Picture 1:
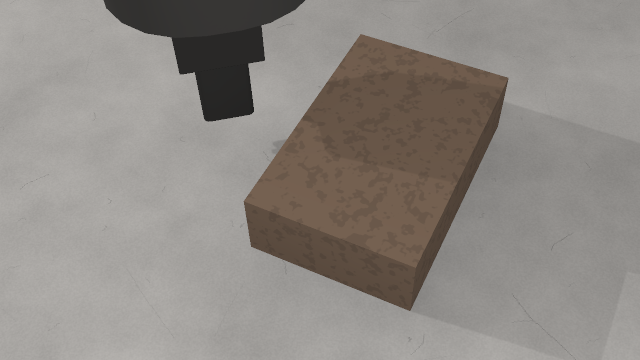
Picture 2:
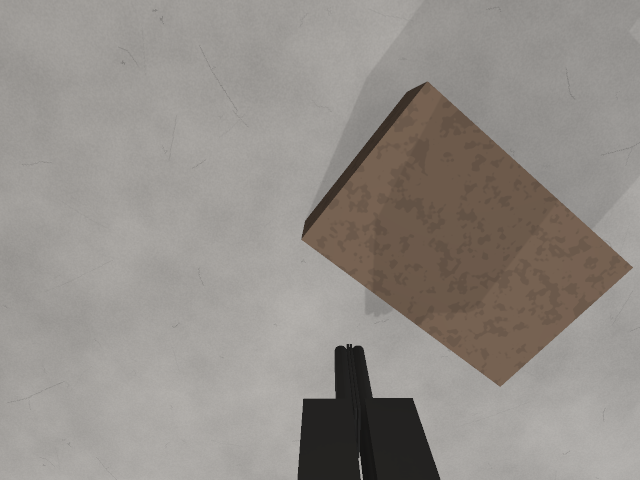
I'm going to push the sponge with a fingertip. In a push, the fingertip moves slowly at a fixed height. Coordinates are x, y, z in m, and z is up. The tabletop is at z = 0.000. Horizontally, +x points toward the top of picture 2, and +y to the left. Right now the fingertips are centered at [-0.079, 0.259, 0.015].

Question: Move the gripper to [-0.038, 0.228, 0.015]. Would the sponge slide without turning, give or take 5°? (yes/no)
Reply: yes

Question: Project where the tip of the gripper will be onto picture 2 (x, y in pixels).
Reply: [429, 276]

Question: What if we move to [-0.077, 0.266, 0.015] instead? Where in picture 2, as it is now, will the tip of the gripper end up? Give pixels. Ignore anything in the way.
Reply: [331, 360]

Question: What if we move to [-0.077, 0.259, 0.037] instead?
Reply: [353, 398]

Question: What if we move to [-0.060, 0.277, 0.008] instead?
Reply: [305, 316]

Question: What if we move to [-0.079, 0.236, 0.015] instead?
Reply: [402, 364]

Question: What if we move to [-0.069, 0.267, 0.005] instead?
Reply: [328, 332]

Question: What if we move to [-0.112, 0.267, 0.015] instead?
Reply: [328, 427]
